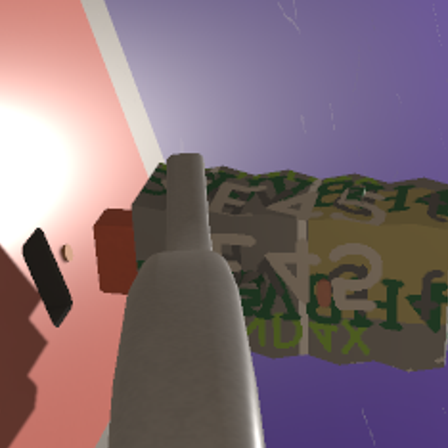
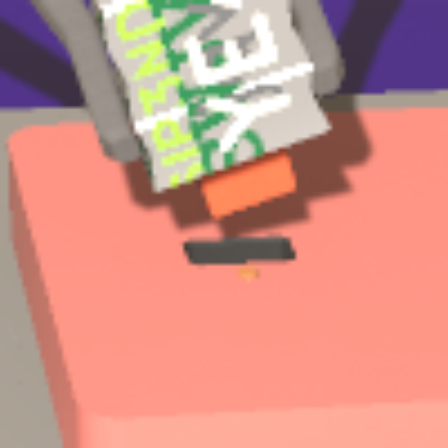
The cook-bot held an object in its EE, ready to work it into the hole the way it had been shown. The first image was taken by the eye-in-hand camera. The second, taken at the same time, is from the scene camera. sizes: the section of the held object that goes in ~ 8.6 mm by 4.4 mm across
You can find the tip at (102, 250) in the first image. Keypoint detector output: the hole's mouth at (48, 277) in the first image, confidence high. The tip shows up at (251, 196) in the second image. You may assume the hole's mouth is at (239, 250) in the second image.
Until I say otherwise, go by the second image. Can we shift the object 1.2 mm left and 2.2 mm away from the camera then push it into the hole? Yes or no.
No. Tilt the object's tail end 17° right, pivoting on its tip. Then make that move, and push it straight in.

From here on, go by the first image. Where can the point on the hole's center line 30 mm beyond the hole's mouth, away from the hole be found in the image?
(301, 222)

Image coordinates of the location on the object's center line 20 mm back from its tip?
(279, 263)

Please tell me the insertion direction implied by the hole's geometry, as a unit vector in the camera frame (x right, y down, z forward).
[-0.91, 0.19, 0.36]

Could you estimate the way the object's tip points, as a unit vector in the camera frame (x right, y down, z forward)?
[-0.97, -0.08, 0.25]

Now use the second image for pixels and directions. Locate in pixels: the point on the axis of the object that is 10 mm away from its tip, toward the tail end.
(220, 100)

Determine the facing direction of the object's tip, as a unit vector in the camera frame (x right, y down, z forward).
[0.27, 0.77, 0.58]

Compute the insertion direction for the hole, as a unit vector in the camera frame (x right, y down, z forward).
[-0.02, 0.82, 0.57]

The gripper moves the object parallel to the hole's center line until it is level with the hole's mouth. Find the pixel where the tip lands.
(251, 259)

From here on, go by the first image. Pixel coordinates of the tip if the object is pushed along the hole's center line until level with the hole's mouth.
(52, 261)
